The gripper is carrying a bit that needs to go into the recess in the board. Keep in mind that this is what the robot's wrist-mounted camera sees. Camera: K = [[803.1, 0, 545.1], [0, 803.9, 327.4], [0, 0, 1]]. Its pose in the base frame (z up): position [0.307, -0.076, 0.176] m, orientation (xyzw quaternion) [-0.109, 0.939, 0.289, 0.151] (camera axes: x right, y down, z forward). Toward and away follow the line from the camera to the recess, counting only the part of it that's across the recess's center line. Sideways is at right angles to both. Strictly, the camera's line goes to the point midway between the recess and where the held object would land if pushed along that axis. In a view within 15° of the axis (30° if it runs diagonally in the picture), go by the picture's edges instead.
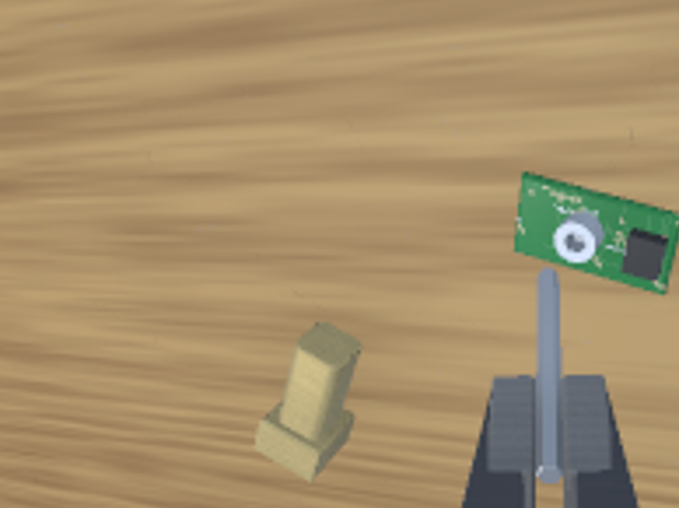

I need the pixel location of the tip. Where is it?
(548, 275)
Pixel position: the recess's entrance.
(574, 243)
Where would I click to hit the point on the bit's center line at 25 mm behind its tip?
(548, 344)
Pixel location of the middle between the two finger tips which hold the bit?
(549, 399)
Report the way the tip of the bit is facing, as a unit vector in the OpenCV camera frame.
[0.00, -0.59, 0.81]
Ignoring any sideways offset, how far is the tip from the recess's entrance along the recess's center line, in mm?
19.1 mm
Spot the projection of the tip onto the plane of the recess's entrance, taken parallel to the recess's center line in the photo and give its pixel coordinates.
(575, 239)
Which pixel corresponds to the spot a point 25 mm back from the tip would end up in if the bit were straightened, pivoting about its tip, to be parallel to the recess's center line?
(504, 333)
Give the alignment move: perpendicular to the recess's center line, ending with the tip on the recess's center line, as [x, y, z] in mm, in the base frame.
[0.0, 1.0, 0.0]
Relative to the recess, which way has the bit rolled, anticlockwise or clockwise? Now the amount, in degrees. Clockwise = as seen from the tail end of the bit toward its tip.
Hard to tell from this view: somewhere between 11.0 deg clockwise and 37.0 deg anticlockwise. I'd look again from closer, or from another side.
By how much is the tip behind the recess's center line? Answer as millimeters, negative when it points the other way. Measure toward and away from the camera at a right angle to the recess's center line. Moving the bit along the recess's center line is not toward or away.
-0.9
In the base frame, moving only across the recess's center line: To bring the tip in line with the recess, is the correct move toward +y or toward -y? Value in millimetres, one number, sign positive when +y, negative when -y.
1.0
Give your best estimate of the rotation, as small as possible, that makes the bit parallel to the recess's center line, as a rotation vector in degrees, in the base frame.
[1, 21, 0]
